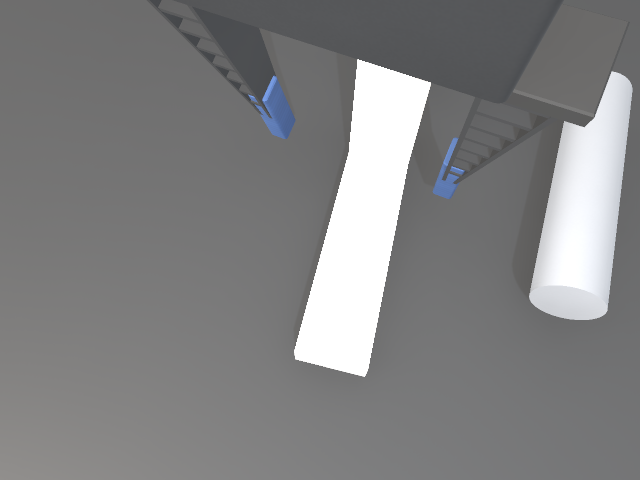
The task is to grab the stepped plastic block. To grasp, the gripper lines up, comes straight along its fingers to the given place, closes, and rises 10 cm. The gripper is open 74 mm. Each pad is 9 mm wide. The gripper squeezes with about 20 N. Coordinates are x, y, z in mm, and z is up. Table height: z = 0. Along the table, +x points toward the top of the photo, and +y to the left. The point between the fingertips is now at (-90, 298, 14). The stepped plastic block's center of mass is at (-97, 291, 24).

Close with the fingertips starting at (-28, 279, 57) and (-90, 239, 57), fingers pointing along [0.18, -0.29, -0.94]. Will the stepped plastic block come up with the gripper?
No.
